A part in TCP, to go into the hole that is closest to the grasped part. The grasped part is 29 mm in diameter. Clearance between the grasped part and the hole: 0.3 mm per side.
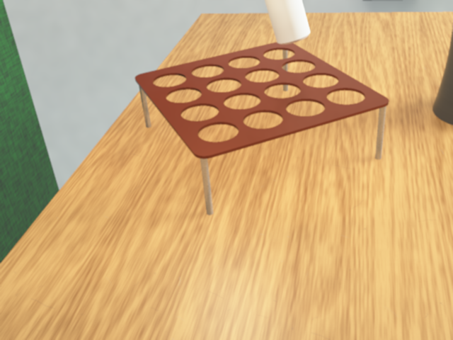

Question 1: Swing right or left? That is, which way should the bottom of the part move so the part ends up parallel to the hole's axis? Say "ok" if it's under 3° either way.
Left
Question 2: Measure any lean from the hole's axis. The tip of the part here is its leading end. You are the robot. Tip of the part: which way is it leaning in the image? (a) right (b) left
a
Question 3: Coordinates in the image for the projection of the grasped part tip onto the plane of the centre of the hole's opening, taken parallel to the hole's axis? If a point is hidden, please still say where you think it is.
(294, 68)
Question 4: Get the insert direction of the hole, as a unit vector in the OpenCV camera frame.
[0.07, 0.84, 0.54]
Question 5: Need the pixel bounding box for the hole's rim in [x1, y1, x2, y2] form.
[281, 59, 315, 72]
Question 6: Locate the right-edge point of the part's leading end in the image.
(308, 34)
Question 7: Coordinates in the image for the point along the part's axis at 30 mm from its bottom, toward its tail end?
(284, 4)
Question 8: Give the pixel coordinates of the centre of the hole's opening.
(298, 65)
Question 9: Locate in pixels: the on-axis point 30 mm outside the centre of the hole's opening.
(298, 32)
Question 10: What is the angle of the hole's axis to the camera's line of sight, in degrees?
67°
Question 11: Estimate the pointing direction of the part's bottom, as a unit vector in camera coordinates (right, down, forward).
[0.32, 0.86, 0.40]
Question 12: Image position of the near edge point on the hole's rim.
(298, 72)
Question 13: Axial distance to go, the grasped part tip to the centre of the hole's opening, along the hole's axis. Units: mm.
26.8 mm
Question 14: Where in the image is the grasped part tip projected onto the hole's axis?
(298, 36)
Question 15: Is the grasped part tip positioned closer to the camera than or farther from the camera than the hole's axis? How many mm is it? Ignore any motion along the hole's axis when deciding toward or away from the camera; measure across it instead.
Hard to tell from this view: somewhere between 12.0 mm closer and 2.0 mm closer. A closer look or another angle would help.
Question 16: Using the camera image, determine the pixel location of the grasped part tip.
(294, 39)
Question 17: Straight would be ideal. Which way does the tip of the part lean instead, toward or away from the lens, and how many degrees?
Toward the lens, 6°
